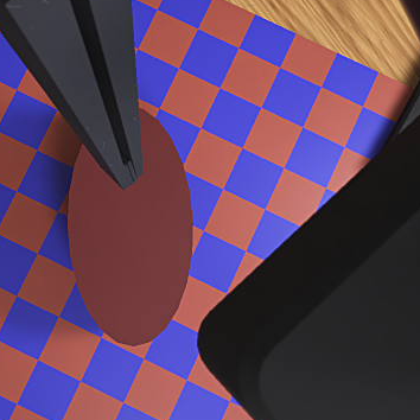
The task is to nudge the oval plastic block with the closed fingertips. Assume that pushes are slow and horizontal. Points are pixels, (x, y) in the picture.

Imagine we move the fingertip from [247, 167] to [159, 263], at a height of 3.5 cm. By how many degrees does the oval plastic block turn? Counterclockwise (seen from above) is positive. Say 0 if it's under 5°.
-25
